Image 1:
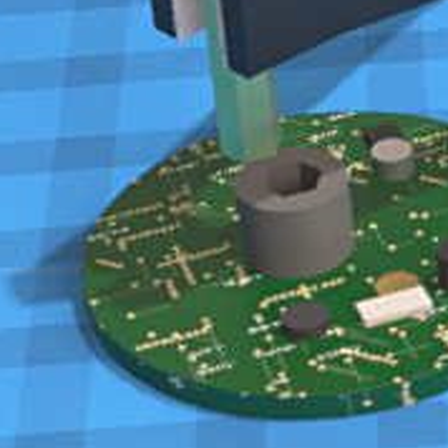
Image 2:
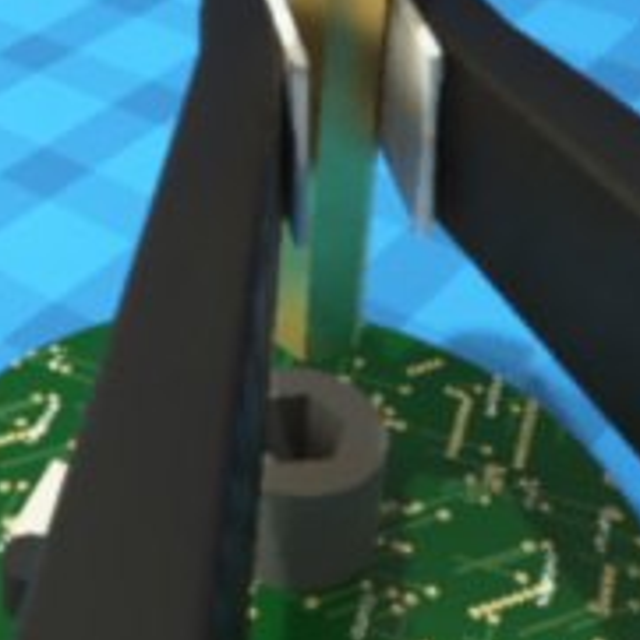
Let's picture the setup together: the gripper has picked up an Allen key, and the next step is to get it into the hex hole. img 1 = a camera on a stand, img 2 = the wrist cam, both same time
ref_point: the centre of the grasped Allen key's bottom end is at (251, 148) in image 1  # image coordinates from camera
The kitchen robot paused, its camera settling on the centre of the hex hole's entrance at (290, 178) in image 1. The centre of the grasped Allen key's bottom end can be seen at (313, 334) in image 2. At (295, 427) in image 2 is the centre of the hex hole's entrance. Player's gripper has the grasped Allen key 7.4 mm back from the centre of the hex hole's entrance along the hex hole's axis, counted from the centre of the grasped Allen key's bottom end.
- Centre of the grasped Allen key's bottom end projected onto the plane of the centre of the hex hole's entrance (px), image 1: (256, 188)
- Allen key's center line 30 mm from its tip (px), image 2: (333, 73)
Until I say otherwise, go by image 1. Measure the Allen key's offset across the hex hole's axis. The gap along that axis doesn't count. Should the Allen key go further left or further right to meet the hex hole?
right
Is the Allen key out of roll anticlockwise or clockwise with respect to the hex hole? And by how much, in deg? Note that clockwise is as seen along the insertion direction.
Anticlockwise, 3°
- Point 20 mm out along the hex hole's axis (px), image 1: (279, 71)
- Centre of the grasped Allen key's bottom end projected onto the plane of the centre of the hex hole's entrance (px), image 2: (309, 390)
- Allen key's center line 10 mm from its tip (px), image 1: (245, 94)
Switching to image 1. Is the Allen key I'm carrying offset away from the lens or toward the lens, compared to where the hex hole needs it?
It's offset toward the lens.
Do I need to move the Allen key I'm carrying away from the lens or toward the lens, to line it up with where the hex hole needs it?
I need to move it away from the lens.
